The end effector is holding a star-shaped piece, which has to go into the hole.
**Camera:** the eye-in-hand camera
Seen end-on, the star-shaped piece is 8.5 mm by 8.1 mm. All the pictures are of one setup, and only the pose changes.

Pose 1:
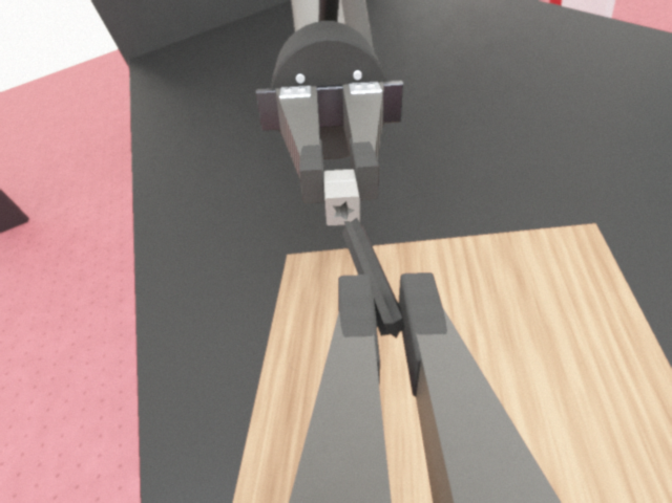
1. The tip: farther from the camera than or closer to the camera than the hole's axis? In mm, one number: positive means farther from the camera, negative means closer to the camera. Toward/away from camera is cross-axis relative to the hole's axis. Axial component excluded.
1.3

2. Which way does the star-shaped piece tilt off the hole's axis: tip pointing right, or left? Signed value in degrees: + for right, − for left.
-8

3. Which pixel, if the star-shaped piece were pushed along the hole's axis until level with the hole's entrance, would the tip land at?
[350, 213]

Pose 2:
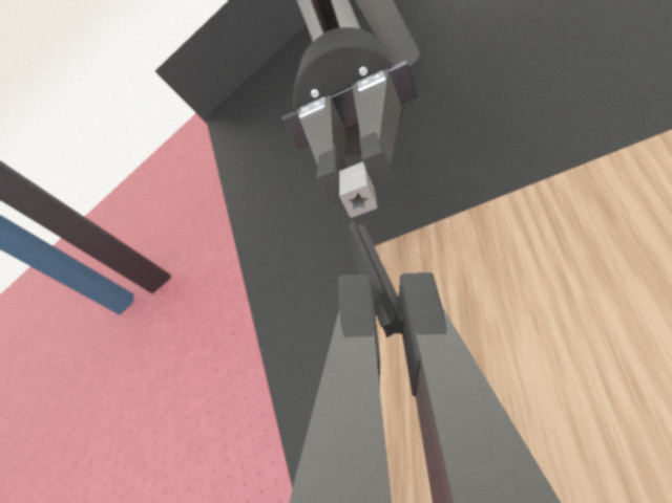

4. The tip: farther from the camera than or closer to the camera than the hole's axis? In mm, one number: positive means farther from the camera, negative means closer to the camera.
-5.6

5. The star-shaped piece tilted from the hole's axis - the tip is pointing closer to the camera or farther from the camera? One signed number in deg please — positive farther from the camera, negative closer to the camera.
2

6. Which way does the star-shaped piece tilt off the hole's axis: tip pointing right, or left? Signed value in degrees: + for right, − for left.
-11

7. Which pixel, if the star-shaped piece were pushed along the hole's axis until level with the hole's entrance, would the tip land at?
[350, 191]

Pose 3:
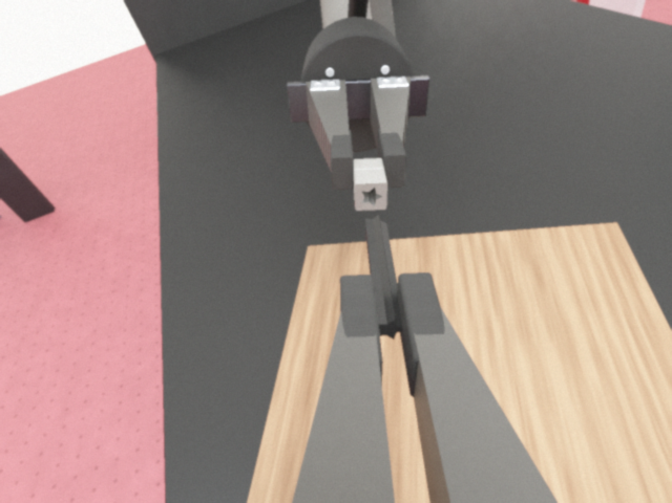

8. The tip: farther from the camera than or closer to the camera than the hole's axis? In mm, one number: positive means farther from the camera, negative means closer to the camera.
0.0

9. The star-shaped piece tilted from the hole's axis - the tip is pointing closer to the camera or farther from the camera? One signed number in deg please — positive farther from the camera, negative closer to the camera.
0

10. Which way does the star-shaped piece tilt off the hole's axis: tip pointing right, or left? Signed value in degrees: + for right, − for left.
0

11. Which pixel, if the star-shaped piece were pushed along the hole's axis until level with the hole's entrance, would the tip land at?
[371, 197]

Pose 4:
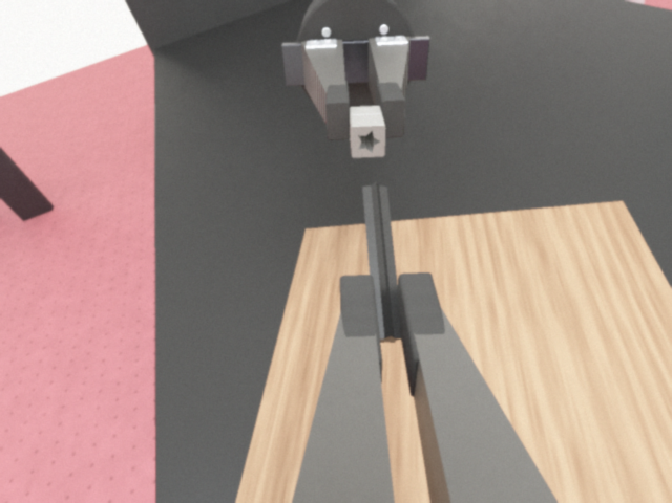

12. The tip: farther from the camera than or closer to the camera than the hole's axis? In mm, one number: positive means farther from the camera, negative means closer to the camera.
5.2

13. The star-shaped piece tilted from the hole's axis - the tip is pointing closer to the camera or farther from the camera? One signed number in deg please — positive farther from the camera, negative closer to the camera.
-27

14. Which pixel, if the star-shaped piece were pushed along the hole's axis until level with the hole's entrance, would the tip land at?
[368, 154]

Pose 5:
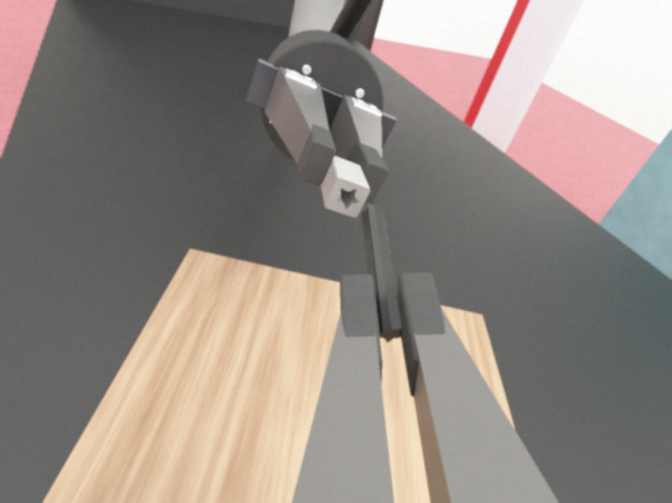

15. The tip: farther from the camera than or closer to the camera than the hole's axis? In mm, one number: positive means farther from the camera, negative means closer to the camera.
7.0

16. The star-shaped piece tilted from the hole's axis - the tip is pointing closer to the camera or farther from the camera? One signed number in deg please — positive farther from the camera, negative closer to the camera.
-12

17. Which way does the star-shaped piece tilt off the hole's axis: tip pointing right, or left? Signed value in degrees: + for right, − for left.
9

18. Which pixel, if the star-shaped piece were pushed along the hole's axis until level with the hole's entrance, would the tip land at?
[371, 207]

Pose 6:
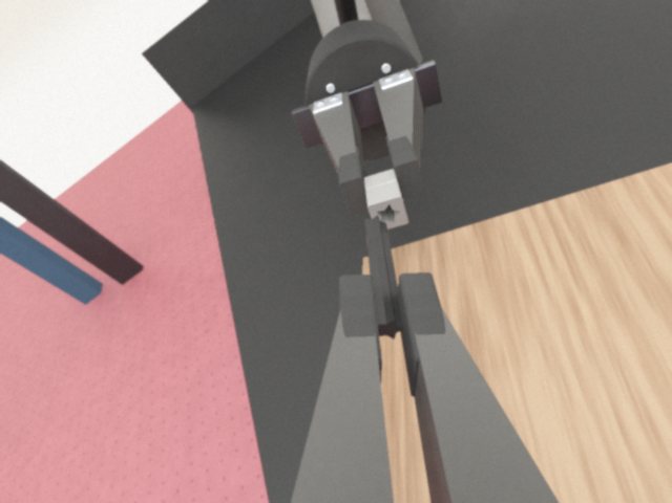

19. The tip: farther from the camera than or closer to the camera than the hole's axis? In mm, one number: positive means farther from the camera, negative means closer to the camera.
0.0

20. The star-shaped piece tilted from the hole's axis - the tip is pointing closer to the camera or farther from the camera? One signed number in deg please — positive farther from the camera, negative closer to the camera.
0

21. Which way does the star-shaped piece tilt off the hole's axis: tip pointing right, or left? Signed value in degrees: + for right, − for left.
0

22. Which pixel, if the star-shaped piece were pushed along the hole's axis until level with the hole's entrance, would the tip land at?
[373, 217]

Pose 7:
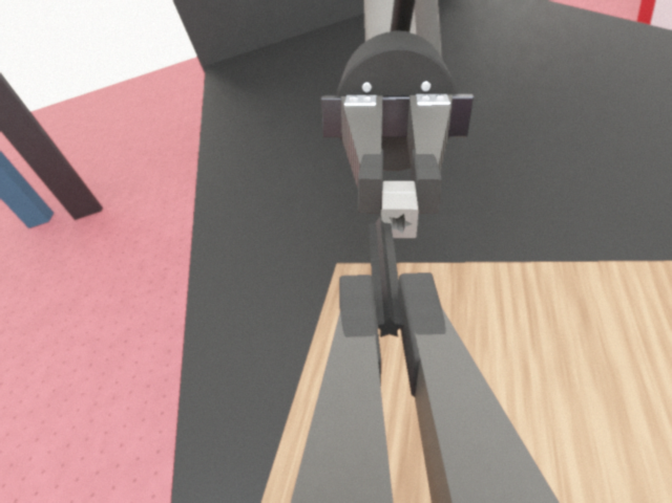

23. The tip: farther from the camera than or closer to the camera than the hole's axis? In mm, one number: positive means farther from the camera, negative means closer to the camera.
1.0

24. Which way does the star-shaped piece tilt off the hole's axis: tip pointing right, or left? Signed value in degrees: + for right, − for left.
-4

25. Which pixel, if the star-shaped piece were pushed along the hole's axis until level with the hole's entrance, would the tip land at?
[379, 226]

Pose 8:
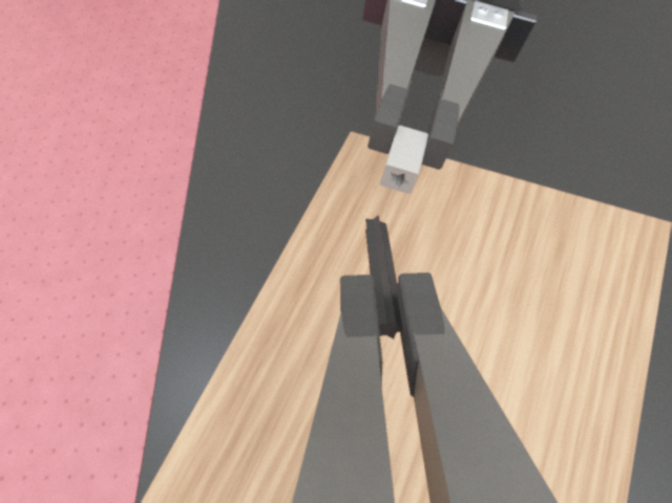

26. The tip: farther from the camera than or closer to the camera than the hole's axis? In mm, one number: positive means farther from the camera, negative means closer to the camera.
3.5

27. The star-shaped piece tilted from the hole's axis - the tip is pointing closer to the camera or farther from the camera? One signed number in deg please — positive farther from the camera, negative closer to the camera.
22

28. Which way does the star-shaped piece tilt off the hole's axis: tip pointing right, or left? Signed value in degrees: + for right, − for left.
-14

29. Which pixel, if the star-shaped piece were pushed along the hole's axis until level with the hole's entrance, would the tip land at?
[387, 182]
